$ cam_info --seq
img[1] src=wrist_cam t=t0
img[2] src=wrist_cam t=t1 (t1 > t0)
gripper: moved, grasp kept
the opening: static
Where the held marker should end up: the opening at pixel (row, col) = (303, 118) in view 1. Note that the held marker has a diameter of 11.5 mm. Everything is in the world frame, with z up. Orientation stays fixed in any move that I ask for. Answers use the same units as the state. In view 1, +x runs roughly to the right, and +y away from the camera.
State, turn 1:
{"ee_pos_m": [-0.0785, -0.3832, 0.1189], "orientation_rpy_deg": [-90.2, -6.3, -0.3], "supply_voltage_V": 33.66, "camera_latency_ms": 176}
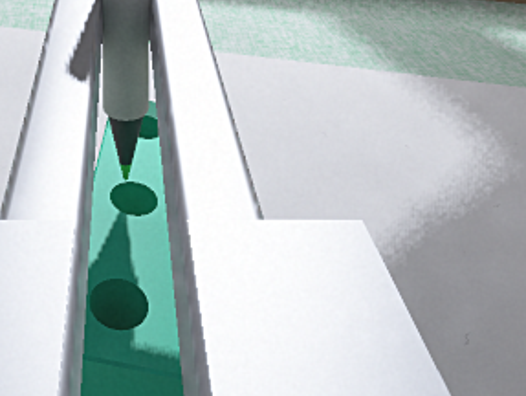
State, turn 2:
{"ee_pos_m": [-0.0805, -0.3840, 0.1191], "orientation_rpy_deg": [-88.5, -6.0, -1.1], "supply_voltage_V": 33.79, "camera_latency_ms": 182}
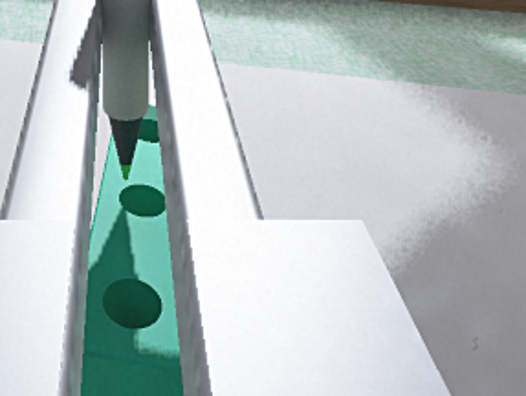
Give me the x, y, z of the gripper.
[-0.0805, -0.3840, 0.1191]

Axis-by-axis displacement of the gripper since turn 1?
[-0.0020, -0.0008, 0.0002]
